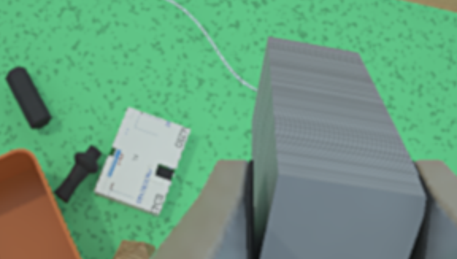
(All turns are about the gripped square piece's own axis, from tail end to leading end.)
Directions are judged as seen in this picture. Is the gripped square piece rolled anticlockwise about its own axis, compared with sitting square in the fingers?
No
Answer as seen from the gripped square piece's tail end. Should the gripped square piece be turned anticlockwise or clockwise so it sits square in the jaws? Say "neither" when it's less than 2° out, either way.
Anticlockwise
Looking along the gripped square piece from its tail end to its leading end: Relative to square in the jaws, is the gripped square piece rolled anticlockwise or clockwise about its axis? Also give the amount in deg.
Clockwise, 10.9°
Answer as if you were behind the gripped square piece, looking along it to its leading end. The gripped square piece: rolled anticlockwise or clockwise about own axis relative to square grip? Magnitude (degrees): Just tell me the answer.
Clockwise, 10.9°
